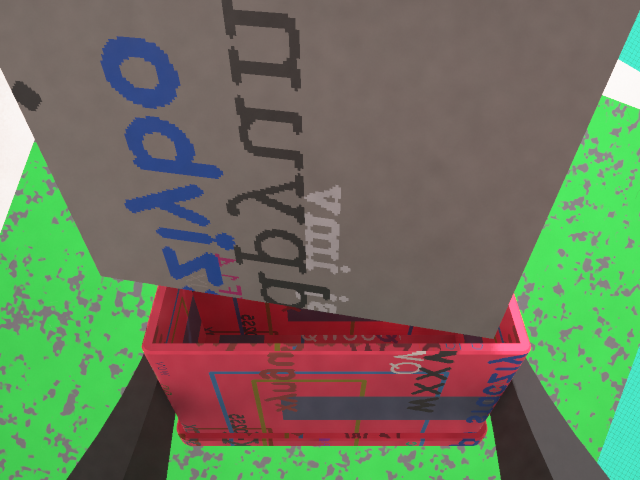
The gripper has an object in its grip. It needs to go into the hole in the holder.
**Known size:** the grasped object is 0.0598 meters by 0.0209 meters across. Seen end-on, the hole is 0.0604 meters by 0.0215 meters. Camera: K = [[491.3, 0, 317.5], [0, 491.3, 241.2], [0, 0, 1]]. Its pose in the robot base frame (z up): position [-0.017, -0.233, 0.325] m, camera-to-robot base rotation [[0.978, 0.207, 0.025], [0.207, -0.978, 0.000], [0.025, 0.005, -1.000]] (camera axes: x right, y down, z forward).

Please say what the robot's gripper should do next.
Tilt the object's rear end 2.8° closer to the camera, pivoting on its leading end. Turn it 11.3° counterclockwise, as seen from its rear end. Move the object 6 mm right. Then slide it straight in.
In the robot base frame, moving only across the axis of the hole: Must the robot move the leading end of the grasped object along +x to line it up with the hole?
Yes
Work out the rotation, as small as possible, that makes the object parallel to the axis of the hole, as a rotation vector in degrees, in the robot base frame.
[3, 1, 0]
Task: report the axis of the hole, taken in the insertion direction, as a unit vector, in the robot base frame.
[0.16, -0.66, -0.74]
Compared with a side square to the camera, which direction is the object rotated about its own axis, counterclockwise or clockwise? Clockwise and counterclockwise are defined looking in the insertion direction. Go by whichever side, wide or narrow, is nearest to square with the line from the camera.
Clockwise
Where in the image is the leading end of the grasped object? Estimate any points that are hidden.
(301, 257)
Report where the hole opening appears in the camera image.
(334, 290)
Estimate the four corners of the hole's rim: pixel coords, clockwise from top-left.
(177, 245), (489, 245), (520, 343), (151, 343)
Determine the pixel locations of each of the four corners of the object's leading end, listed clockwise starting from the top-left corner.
(157, 196), (485, 239), (490, 337), (104, 276)
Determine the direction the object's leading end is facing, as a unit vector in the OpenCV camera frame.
[0.00, 0.70, 0.71]
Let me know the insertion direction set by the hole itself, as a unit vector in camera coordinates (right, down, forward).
[0.00, 0.67, 0.74]
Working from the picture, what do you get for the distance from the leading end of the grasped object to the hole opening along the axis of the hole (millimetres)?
9 mm
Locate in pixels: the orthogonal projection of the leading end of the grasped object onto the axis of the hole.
(336, 255)
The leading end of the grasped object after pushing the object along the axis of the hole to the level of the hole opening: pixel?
(302, 291)
